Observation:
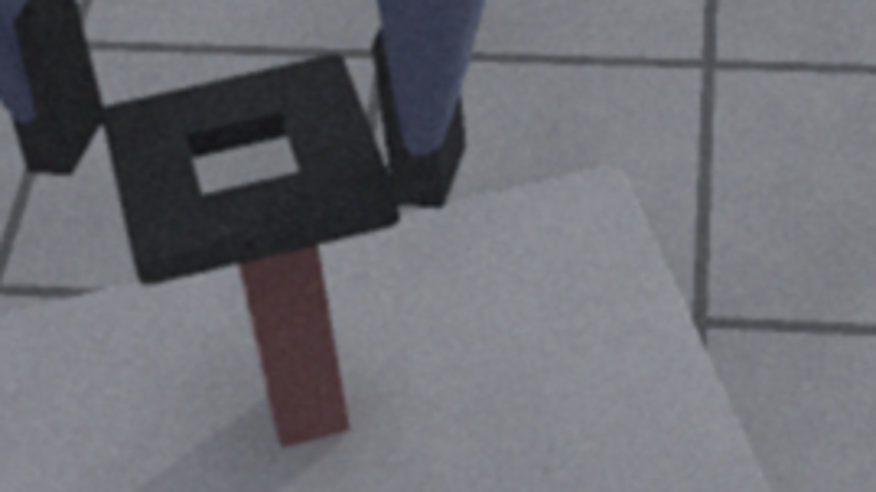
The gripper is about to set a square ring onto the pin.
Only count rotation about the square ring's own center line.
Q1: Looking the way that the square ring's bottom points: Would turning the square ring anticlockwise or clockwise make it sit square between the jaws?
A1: clockwise

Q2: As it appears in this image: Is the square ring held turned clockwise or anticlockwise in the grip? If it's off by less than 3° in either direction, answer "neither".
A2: anticlockwise

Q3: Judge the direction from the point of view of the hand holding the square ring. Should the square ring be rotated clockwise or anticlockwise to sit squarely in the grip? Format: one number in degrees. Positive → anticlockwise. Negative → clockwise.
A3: -28

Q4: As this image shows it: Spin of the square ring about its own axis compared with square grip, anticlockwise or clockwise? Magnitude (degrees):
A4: anticlockwise, 28°
